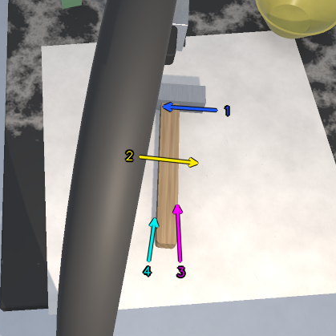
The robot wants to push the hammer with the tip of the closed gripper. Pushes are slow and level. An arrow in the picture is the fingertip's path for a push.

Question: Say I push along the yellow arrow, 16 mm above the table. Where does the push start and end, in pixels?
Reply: From (140, 156) to (196, 163)

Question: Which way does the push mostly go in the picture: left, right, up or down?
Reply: right

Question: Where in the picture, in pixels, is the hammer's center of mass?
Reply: (172, 105)

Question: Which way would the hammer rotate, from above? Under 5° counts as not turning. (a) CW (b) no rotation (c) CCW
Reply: c
